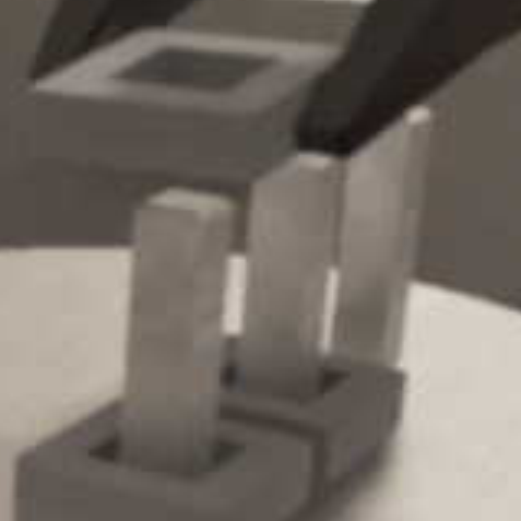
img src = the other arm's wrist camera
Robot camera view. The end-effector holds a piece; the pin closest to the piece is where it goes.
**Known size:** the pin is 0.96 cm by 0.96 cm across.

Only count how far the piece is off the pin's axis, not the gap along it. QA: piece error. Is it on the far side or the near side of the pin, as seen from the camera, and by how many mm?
Far side, 3 mm
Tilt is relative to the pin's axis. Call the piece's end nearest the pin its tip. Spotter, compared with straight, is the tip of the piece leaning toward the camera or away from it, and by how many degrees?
Away from the camera, 4.9°
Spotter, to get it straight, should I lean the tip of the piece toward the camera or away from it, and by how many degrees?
Toward the camera, 4.9°
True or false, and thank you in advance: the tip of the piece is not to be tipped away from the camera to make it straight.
True
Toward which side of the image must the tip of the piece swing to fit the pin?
Left
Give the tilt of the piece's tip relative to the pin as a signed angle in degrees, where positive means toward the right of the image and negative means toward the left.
+4.8°
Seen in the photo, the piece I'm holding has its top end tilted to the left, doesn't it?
Yes
